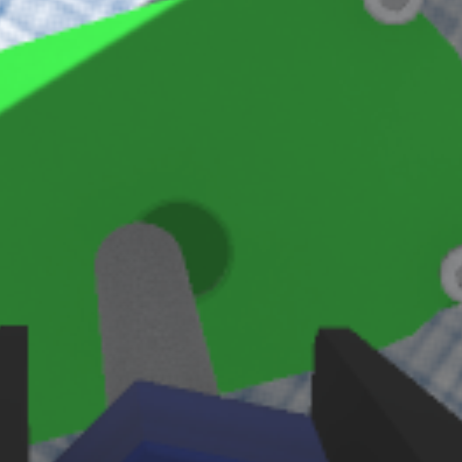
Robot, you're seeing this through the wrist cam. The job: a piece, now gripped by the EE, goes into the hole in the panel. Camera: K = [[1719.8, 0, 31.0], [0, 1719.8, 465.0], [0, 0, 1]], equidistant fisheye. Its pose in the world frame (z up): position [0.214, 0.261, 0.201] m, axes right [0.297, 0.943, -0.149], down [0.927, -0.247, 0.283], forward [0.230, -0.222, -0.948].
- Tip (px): [139, 265]
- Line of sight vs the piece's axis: 16°
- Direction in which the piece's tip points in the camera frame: [0.01, -0.39, 0.92]
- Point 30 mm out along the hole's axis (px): [154, 312]
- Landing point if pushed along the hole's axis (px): [146, 252]
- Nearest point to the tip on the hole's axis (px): [173, 266]
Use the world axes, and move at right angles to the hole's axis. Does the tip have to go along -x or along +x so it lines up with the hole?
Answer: +x
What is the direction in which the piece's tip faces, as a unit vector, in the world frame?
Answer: [-0.14, -0.10, -0.98]
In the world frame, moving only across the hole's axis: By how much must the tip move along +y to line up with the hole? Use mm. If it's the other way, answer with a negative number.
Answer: +3.1
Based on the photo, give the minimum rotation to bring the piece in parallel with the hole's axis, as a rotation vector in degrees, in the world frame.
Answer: [6, -8, 0]
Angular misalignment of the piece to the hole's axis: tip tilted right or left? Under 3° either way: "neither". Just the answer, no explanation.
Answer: Left
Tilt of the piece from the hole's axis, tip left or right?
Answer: Left
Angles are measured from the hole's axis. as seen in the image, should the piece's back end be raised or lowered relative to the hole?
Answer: it should be raised.
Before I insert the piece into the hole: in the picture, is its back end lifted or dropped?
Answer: Dropped
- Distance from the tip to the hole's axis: 3.2 mm
